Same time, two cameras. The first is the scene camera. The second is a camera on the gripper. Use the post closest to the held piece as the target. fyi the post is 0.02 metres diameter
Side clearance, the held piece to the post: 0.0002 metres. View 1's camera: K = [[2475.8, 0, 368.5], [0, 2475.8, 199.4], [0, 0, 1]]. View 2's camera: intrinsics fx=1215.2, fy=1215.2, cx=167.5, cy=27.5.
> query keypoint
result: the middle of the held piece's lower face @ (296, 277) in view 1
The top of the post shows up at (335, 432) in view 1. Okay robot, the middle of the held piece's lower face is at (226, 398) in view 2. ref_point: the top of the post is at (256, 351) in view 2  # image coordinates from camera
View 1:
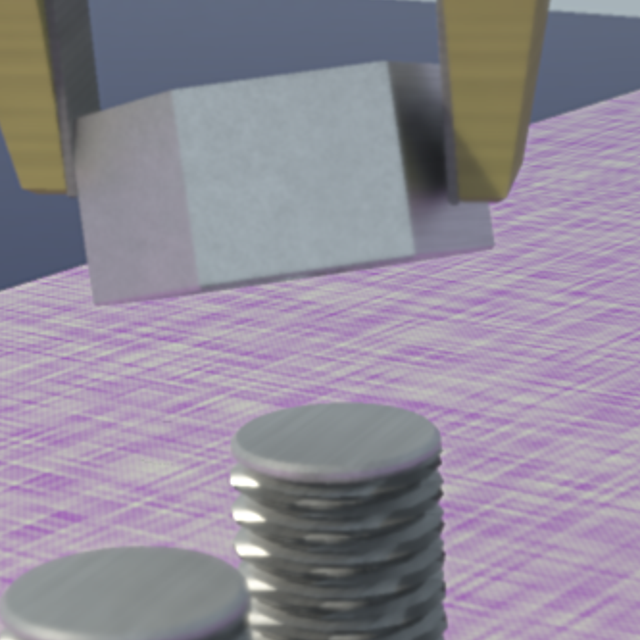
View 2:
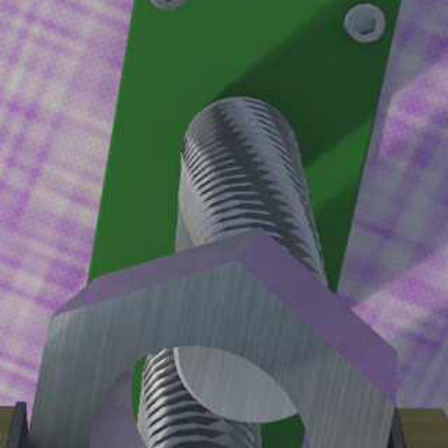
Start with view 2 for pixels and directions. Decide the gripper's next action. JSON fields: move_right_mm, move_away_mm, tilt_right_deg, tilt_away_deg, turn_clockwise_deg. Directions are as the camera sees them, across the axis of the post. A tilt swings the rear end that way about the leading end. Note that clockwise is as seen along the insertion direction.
{"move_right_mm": 3.6, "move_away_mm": 2.6, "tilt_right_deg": 9, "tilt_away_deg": 14, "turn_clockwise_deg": 0}
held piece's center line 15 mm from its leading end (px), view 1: (272, 115)
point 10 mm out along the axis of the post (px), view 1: (331, 327)
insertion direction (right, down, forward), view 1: [0.03, 0.97, 0.22]
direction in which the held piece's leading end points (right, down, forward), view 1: [0.14, 0.99, -0.04]
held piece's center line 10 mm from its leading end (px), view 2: (210, 431)
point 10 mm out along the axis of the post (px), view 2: (260, 398)
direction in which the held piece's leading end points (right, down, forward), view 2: [0.20, -0.02, 0.98]
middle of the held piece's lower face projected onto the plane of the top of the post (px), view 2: (224, 333)
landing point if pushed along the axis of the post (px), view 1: (302, 423)

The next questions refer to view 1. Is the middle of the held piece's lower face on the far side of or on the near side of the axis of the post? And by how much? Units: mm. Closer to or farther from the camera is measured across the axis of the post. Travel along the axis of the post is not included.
far side, 3.2 mm

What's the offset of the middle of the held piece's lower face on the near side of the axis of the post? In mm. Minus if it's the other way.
-3.2
